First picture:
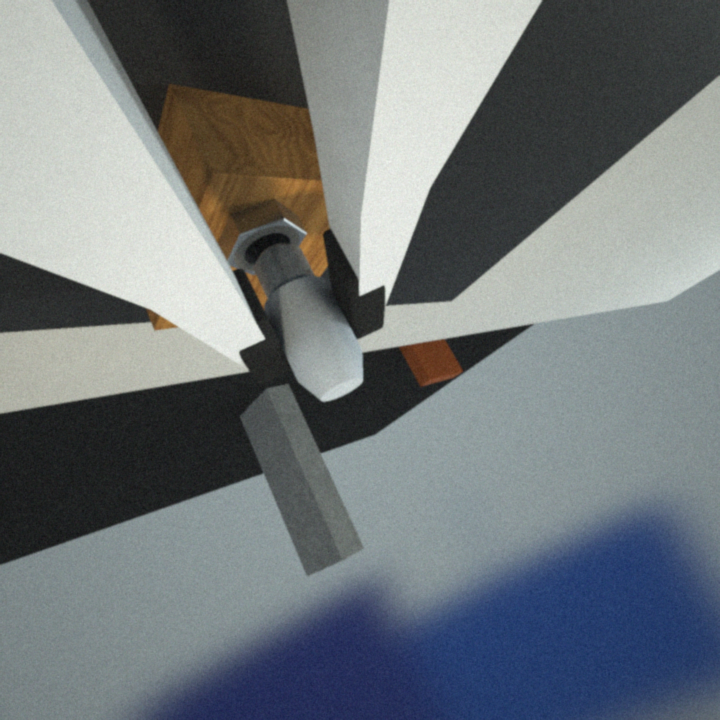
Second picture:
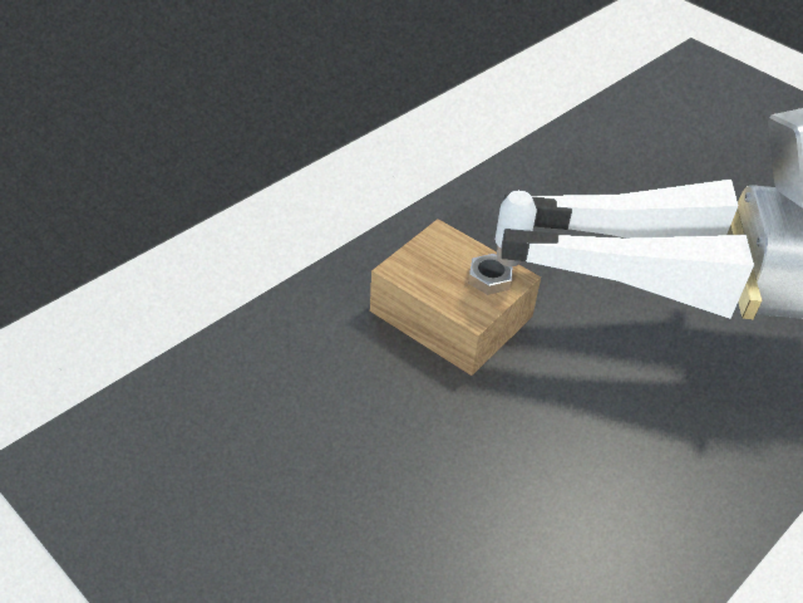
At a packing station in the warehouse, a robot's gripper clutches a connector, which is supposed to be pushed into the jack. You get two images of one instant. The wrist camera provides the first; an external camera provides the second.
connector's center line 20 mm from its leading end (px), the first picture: (305, 315)
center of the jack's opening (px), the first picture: (267, 249)
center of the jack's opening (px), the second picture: (491, 268)
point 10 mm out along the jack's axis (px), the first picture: (281, 276)
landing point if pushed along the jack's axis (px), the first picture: (264, 232)
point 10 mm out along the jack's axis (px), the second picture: (493, 254)
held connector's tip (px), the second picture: (508, 260)
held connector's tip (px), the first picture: (275, 255)
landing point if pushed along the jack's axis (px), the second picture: (506, 271)
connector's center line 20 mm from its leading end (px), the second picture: (514, 231)
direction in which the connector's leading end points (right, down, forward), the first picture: [-0.44, -0.85, 0.28]
